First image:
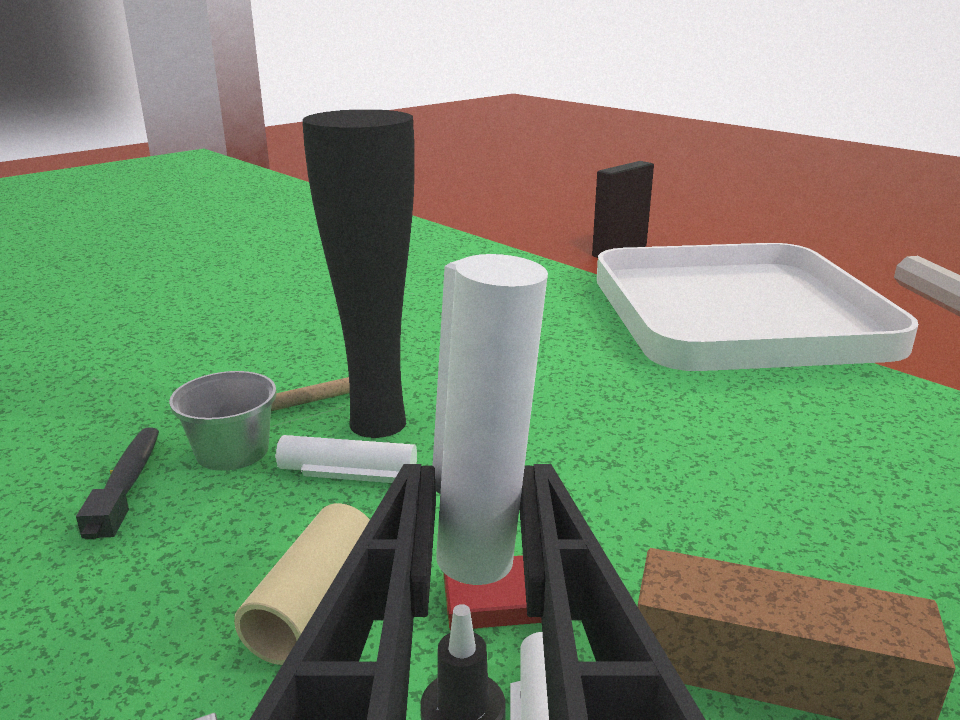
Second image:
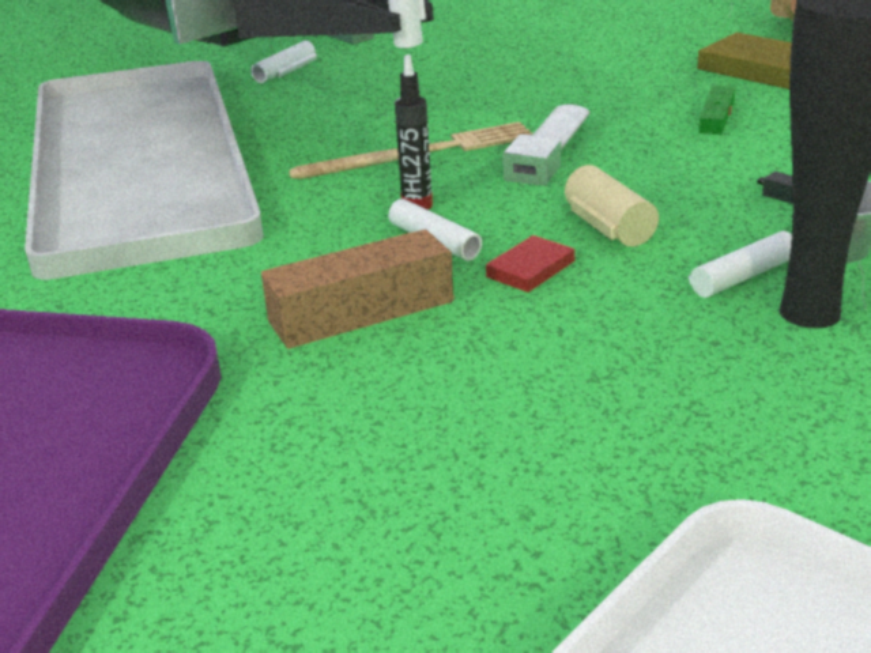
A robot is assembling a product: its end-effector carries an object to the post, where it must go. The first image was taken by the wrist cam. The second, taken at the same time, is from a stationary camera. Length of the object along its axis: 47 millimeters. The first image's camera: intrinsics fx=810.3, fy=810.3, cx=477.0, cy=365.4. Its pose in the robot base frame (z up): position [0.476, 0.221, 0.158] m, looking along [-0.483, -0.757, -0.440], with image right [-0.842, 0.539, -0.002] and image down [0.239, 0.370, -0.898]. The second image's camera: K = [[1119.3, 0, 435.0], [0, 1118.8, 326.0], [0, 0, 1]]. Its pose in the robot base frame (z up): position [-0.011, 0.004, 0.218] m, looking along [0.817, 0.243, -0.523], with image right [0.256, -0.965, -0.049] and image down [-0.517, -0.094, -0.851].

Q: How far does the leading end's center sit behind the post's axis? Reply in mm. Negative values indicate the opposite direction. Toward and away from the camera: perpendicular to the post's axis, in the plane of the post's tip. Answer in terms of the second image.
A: -4
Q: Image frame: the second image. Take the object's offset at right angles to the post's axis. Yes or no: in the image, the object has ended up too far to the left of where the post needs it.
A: No
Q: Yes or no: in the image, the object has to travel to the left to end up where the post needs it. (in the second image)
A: Yes
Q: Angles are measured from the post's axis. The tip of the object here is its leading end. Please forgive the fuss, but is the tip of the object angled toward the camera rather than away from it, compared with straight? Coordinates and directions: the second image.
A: No
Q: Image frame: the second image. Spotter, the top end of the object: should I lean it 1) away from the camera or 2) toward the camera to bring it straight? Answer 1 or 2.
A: 1
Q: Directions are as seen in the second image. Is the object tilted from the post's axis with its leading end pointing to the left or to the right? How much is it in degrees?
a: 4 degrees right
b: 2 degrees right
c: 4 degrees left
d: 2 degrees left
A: a
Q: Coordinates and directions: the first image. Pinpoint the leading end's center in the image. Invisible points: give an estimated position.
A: (474, 559)
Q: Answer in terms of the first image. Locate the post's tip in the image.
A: (461, 610)
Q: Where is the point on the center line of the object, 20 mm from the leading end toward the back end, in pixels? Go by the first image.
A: (484, 449)
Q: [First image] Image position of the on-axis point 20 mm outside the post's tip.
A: (460, 502)
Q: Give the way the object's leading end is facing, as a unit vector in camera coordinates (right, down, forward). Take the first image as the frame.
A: [-0.08, 0.89, 0.45]
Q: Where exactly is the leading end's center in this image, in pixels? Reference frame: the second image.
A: (408, 42)
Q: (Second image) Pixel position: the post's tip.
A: (407, 56)
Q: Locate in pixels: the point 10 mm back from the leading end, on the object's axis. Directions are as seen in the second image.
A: (405, 19)
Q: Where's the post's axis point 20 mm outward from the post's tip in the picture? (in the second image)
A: (404, 8)
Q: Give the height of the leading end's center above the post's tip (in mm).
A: 7
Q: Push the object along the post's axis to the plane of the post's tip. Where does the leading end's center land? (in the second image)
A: (409, 59)
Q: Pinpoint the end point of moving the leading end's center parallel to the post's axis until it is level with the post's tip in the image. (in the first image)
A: (474, 594)
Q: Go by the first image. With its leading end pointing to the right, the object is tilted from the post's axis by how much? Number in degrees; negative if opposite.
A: -4
